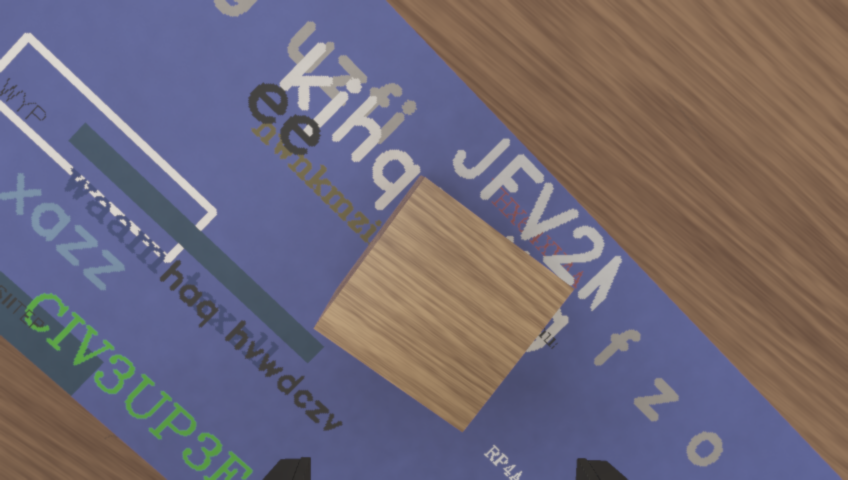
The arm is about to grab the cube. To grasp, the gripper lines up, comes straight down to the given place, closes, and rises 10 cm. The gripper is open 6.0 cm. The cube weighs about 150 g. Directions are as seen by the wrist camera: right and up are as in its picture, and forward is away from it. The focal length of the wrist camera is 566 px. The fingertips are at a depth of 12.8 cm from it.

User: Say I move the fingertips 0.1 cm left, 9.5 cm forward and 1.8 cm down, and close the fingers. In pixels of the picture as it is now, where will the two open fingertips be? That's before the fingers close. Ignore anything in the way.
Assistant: (357, 417) and (509, 418)

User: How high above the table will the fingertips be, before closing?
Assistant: 3.8 cm

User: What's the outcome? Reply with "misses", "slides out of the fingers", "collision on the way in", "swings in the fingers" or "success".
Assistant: misses
